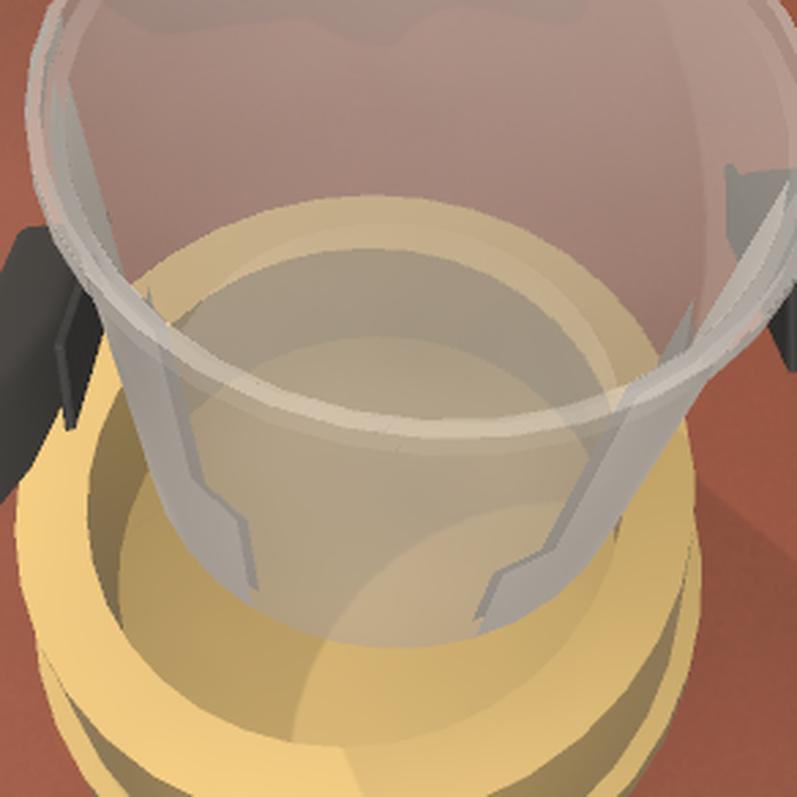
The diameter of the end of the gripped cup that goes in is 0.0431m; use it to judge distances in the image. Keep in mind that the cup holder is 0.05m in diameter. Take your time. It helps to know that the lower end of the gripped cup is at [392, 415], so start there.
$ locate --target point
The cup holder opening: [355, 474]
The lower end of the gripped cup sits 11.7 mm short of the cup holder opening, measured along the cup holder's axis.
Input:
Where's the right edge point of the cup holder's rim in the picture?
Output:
[618, 435]
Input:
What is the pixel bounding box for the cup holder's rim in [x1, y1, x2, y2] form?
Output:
[88, 248, 622, 746]
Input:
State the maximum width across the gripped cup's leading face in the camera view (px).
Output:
487
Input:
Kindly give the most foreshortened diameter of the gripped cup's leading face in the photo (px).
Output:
424
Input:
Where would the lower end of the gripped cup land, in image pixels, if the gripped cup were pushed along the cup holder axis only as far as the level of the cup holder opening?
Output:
[399, 475]
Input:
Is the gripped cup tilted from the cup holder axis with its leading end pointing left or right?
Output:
Left
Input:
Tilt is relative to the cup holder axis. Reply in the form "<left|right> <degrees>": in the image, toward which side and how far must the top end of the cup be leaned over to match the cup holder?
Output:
left 7
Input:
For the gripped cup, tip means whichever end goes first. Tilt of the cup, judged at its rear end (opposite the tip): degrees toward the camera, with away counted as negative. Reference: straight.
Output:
-2°
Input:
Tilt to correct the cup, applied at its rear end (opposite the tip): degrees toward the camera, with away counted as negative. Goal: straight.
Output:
2°
